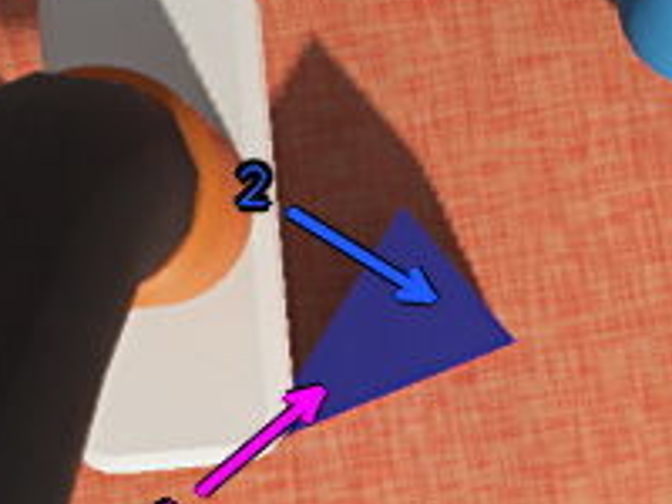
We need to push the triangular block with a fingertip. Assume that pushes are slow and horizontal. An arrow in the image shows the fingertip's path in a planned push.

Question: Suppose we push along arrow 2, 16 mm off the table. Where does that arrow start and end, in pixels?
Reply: From [292, 212] to [430, 297]

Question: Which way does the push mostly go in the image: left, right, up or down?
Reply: right

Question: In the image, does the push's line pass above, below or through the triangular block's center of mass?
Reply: Above it

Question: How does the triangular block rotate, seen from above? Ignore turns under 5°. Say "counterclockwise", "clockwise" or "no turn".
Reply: clockwise
